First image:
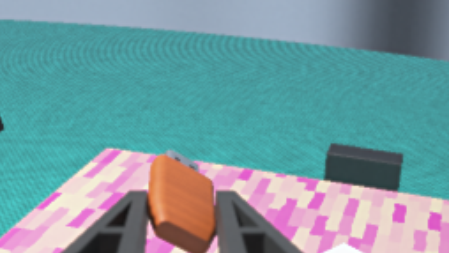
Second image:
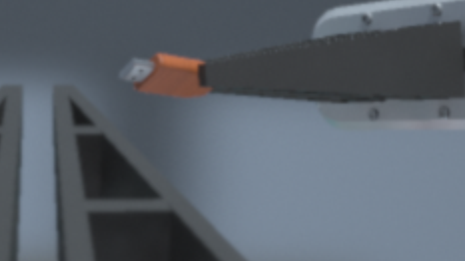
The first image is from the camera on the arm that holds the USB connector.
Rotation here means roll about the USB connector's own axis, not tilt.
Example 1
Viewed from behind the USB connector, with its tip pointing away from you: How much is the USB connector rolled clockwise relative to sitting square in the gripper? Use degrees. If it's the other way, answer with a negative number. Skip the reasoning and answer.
30.9

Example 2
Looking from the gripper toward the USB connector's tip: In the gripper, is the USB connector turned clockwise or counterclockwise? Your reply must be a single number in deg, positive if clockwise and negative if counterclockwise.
30.9
